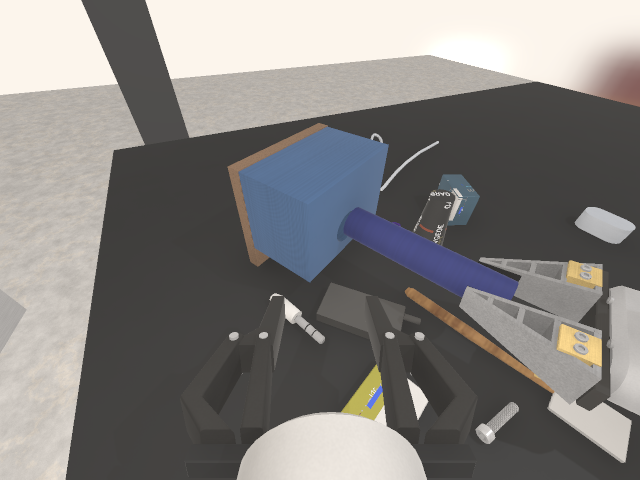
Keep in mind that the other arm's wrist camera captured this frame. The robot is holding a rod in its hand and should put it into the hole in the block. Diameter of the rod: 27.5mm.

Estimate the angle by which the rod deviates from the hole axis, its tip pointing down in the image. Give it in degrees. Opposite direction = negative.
-2
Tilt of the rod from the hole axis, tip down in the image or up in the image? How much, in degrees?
Up, 2°
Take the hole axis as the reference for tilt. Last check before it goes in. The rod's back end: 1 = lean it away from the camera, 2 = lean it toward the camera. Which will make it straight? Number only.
1
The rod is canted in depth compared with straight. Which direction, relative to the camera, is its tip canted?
Away from the camera
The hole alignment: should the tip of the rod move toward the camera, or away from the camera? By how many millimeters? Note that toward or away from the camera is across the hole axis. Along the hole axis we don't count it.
Can't tell exactly from this view: probably between 10.0 mm toward and 0.0 mm. I'd look again from closer, or from another side.
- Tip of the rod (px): (352,221)
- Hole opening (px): (346,226)
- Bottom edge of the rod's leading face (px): (345,235)
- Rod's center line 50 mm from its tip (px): (403,247)
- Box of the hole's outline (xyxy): [337, 210, 355, 241]
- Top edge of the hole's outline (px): (353,211)
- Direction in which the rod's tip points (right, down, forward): [-0.77, -0.44, 0.46]
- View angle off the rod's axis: 67°
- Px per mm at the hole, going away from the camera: 0.4
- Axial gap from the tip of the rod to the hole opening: 1.4 mm
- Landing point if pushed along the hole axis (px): (351,220)
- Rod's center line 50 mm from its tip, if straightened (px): (404,245)
